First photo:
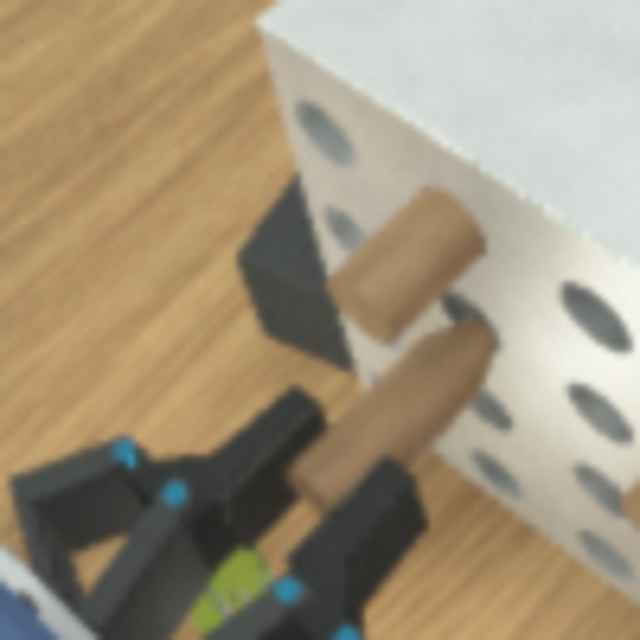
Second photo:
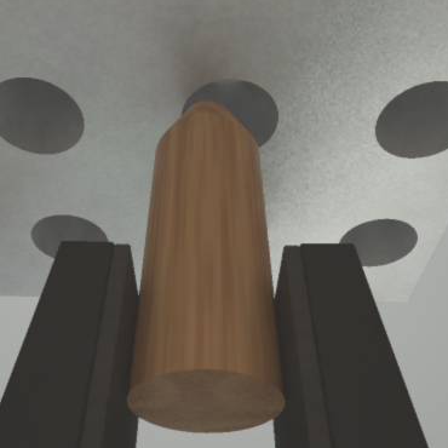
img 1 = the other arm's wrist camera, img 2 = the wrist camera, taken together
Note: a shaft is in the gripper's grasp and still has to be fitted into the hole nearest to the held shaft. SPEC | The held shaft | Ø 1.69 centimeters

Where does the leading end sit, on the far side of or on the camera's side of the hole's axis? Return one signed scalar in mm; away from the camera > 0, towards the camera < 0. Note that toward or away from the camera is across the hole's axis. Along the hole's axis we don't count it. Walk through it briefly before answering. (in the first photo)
The first photo: leading end at [484, 333], hole at [470, 321]
The second photo: leading end at [207, 119], hole at [229, 120]
Let g be the gap along the axis, d the offset away from the first photo's camera, and s the offset downward in the first photo
s ≈ 3.6 mm
In the first photo it looks -0.4 mm out along the axis: 0.94 g + 0.35 d = -0.4
In the second photo it looks -0.4 mm out along the axis: 0.62 g - 0.68 d - 0.4 s = -0.4
Solving: g = 0.1 mm, d = -1.4 mm
Answer: -1.4
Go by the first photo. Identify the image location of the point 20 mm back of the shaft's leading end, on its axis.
[418, 399]
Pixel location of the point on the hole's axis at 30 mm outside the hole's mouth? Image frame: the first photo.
[370, 421]
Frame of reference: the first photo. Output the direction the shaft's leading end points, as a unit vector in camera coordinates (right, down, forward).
[0.62, -0.68, 0.39]
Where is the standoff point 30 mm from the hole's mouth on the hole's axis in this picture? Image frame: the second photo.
[235, 257]
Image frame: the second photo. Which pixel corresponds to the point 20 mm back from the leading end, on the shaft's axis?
[207, 202]
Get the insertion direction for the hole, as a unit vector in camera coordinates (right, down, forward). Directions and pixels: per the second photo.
[0.02, -0.70, 0.72]
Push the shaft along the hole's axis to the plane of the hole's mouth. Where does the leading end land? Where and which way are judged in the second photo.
[207, 118]
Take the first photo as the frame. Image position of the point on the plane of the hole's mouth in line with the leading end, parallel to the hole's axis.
[484, 332]
